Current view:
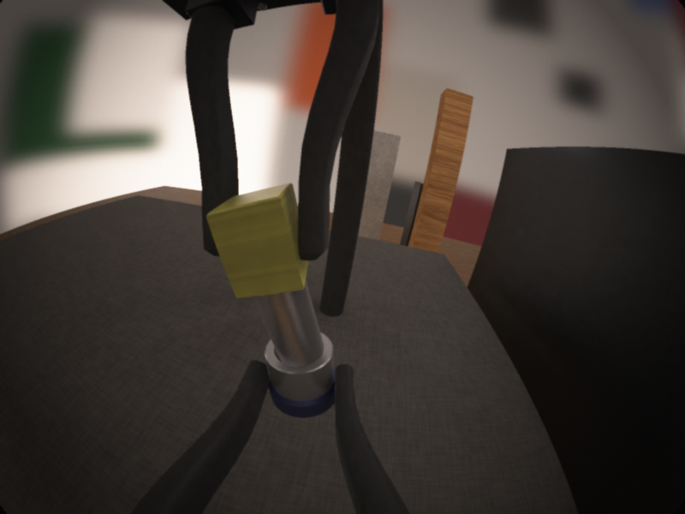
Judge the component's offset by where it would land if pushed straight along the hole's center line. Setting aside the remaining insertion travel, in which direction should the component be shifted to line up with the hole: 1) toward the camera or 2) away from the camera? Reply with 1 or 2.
2
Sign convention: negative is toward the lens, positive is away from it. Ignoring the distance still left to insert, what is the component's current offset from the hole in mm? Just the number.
-2.4
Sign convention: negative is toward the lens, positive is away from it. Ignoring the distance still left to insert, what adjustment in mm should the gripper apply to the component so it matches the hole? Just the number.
2.4
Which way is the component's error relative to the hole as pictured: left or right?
Right
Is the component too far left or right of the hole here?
right
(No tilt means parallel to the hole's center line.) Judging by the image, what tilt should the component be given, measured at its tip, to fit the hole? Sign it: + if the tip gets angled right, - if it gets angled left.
-10°
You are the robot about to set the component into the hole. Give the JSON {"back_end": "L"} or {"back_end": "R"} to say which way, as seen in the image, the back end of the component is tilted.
{"back_end": "L"}
